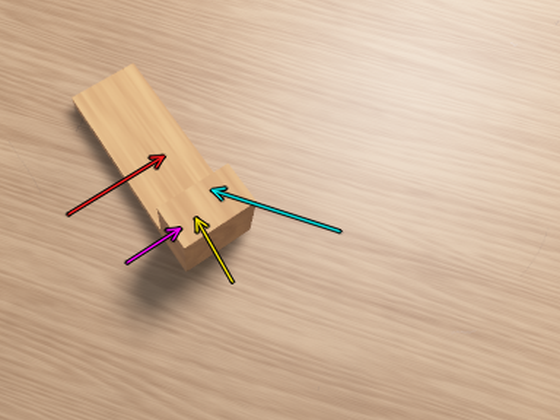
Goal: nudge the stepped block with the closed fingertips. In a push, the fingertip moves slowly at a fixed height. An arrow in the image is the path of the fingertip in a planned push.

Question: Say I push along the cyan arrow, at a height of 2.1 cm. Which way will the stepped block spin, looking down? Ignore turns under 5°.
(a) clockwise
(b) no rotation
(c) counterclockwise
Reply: a
